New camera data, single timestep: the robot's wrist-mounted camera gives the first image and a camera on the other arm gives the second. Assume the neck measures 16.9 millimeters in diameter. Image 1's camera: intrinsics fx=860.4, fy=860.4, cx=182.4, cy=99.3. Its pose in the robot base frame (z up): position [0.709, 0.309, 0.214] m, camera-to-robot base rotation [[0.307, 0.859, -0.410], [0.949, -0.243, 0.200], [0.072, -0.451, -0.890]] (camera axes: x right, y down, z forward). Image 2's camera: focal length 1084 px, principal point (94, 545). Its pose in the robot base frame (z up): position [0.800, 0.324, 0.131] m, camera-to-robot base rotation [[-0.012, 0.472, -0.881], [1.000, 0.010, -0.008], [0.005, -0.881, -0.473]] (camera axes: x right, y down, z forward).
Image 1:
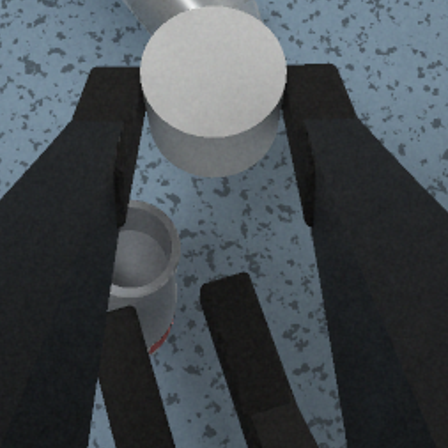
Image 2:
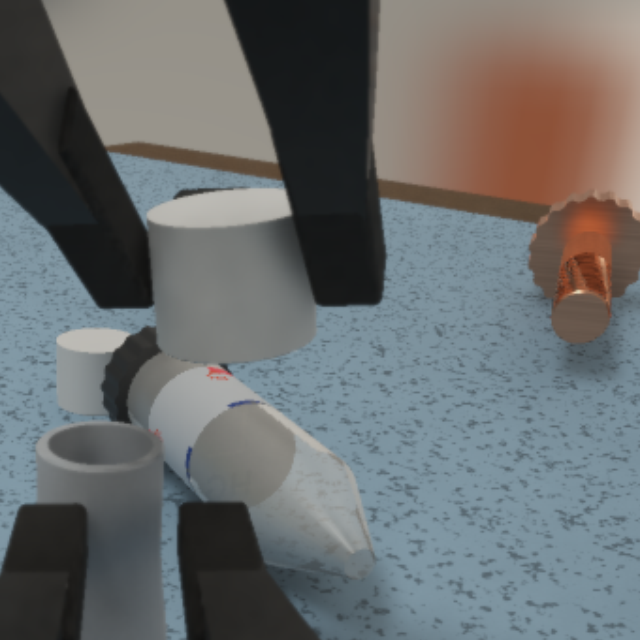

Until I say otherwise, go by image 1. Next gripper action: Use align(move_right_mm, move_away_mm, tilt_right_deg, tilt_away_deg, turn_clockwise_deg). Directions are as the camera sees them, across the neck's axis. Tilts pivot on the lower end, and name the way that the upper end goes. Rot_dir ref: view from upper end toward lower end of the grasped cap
align(-10.1, -21.5, 6, 3, 0)
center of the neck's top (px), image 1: (130, 246)
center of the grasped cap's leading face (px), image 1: (213, 116)
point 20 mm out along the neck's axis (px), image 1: (132, 205)
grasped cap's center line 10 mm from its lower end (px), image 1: (213, 91)
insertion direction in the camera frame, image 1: [-0.07, 0.45, 0.89]
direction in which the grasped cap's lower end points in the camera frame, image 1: [0.04, 0.41, 0.91]
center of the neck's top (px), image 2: (100, 443)
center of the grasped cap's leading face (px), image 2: (236, 337)
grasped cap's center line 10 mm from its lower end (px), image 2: (232, 265)
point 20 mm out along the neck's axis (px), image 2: (101, 291)
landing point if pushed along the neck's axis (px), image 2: (231, 404)
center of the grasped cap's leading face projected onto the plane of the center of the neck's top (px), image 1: (207, 140)
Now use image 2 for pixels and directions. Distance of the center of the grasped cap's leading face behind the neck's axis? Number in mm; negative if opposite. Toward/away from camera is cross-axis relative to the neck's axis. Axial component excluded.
15.9
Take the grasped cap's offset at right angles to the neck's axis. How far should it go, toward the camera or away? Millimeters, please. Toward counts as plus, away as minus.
+15.9 mm
